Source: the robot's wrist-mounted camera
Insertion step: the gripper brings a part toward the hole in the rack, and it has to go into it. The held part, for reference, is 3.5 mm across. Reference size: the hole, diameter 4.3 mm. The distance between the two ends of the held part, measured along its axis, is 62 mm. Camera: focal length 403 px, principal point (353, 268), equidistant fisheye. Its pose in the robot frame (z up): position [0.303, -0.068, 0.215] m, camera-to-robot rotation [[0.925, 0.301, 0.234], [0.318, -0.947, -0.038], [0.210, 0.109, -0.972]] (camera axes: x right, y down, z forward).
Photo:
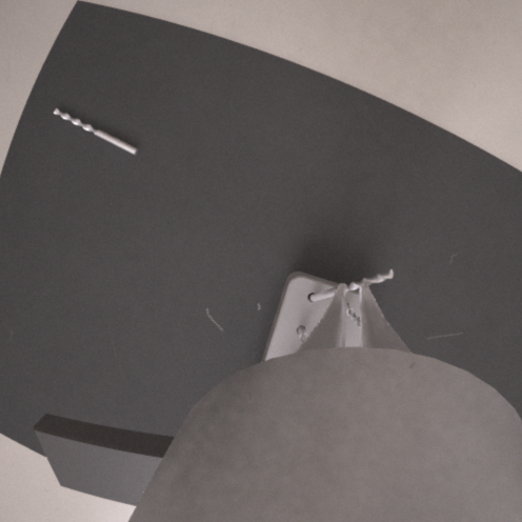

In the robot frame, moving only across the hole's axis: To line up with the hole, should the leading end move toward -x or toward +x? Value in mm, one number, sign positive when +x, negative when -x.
-0.5

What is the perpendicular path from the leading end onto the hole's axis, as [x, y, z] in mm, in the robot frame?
[-0.5, 0.3, 0.0]

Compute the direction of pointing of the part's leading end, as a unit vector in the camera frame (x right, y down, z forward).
[-0.55, 0.20, 0.81]

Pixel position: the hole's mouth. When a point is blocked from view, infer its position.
(312, 297)

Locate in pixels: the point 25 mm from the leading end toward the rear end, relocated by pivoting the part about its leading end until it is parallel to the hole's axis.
(319, 308)

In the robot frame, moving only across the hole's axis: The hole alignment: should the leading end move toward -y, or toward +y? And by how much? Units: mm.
0.3 mm +y

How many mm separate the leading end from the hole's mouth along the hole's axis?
Hard to tell when looking along the axis: probably 0 to 19 mm. A look from the side would settle it.

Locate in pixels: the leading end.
(313, 298)

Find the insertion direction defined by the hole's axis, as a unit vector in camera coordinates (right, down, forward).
[-0.21, -0.11, 0.97]

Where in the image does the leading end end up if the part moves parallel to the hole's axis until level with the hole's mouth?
(312, 297)

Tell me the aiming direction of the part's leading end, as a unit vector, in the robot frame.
[-0.25, -0.40, -0.88]

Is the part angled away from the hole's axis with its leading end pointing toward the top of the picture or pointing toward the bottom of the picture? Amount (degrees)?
17° down

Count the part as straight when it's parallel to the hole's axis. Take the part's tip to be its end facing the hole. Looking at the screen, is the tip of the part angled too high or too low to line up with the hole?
Too low
